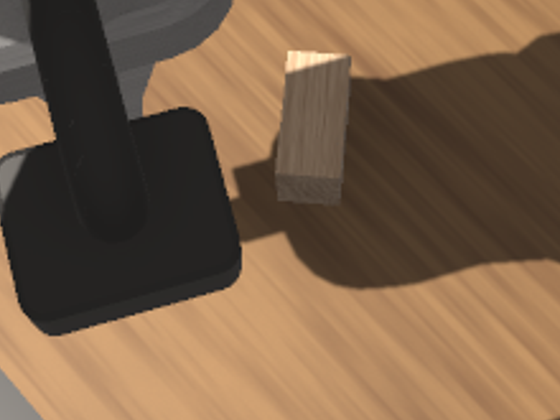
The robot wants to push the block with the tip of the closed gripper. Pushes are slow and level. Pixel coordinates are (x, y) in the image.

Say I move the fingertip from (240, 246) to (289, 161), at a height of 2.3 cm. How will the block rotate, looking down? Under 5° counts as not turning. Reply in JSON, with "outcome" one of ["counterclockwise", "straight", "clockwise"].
{"outcome": "straight"}
